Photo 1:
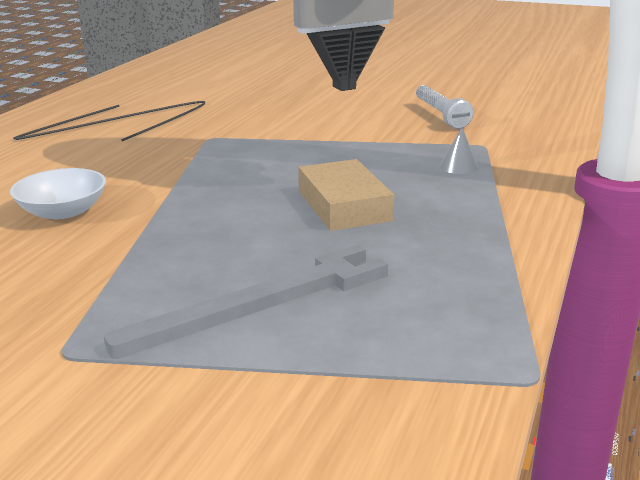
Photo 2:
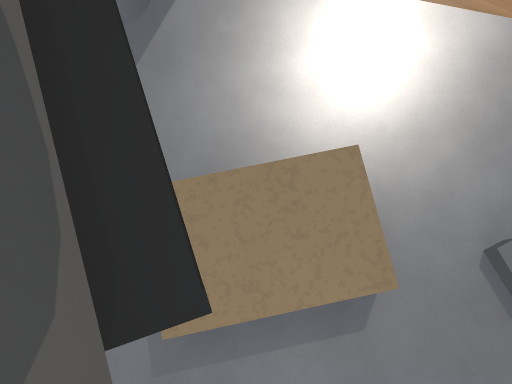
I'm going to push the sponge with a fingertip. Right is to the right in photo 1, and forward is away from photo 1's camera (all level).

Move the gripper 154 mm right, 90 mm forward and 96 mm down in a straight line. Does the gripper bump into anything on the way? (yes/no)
yes
